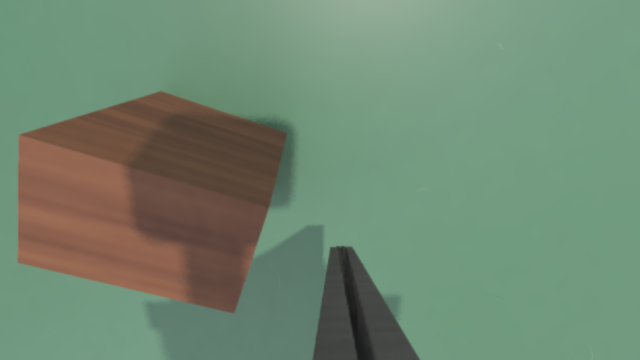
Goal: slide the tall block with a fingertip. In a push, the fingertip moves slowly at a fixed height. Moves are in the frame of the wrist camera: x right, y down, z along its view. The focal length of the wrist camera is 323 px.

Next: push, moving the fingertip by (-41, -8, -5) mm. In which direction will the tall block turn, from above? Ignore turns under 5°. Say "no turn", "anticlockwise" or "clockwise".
clockwise

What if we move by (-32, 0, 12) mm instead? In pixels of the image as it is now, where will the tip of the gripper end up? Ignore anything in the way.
(254, 253)

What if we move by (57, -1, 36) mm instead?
(460, 238)
